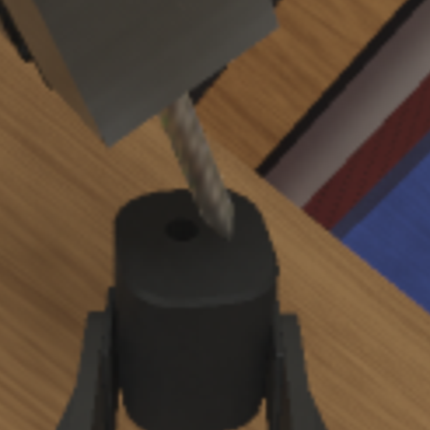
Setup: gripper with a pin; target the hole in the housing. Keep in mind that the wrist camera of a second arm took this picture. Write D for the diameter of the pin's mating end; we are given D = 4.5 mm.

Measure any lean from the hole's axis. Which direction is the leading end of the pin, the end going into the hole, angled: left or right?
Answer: right

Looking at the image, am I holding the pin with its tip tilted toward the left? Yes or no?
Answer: No

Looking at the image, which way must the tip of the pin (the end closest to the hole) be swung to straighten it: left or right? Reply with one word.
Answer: left

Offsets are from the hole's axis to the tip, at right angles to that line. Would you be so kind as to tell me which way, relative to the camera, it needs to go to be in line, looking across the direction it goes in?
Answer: Away from the camera

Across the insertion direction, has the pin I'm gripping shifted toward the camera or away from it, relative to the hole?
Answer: It has shifted toward the camera.

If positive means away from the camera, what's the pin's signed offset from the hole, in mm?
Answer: -2.3 mm

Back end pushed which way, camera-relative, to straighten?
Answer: Away from the camera.

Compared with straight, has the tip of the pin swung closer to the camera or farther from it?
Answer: farther

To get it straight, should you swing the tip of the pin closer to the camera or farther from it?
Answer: closer

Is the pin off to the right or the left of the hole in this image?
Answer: The right

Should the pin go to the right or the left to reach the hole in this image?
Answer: The left
